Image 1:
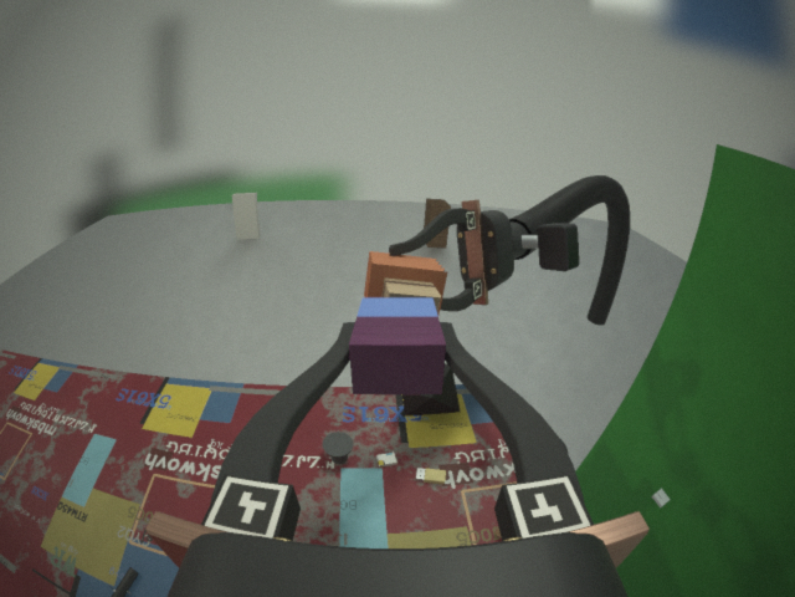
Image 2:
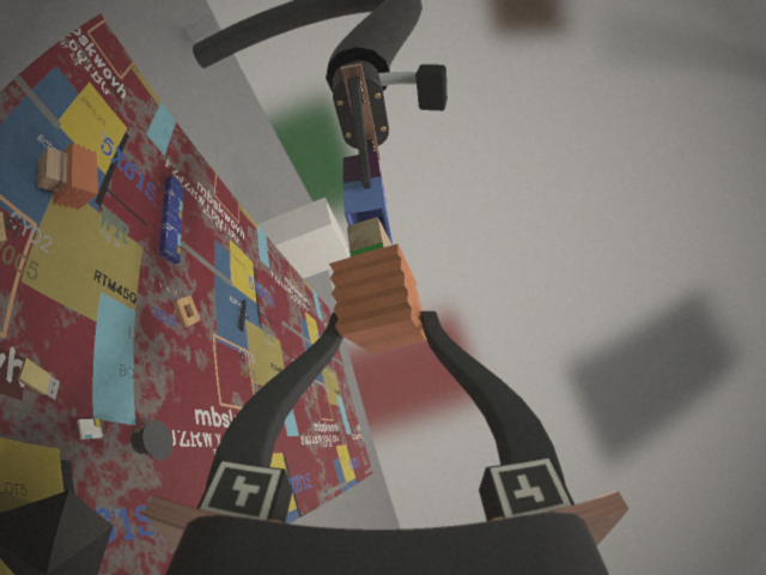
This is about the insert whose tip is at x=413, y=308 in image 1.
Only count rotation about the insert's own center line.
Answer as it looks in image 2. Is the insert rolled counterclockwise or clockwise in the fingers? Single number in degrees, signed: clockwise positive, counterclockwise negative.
-15
